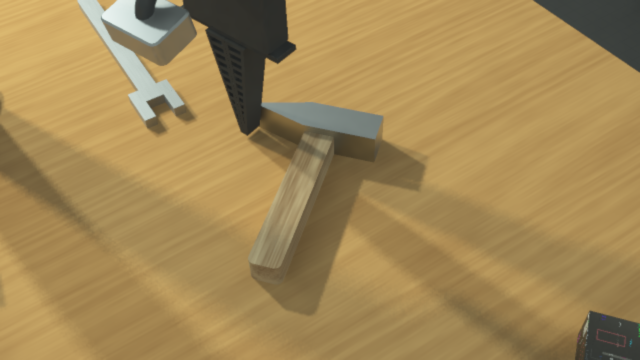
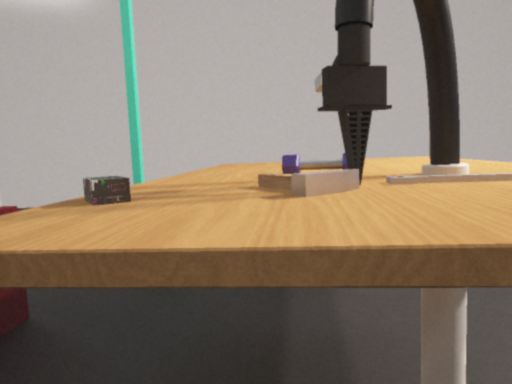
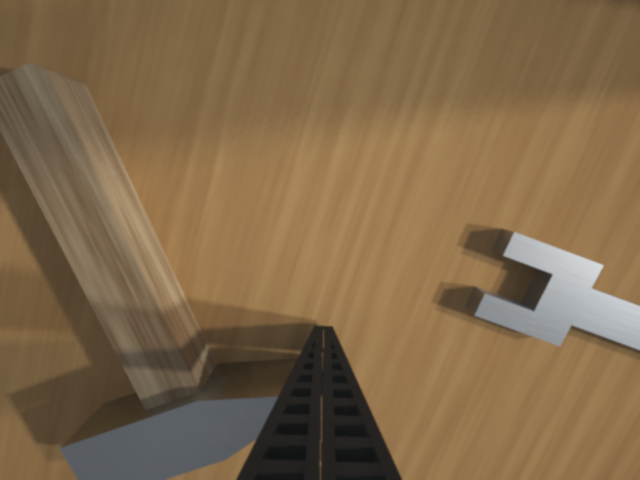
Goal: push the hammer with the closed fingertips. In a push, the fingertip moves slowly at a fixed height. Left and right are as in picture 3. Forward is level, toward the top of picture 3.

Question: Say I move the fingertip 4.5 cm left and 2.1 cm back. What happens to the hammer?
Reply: It slides, and turns clockwise by about 15° (seen from above).
